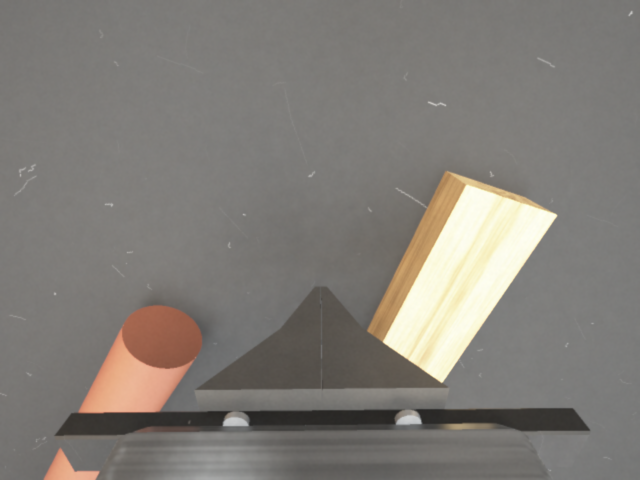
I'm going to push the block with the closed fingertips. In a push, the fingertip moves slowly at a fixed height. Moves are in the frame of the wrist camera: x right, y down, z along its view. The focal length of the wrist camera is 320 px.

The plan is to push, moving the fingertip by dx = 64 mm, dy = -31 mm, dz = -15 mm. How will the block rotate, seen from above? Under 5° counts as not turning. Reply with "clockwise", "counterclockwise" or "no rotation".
clockwise
